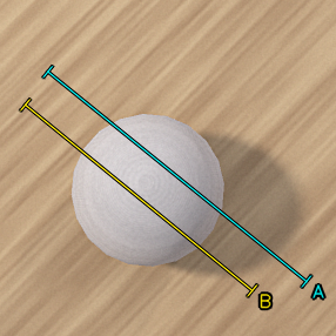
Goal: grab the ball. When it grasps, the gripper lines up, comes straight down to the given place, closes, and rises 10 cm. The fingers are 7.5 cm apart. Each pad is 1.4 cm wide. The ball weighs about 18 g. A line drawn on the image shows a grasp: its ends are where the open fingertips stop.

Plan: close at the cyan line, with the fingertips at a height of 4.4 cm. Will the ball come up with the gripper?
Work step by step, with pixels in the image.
Open fingertips: [47, 71] and [306, 281]
Way in: clear.
Between the pads: nothing. They close 0.6 cm short of it.
Answer: No
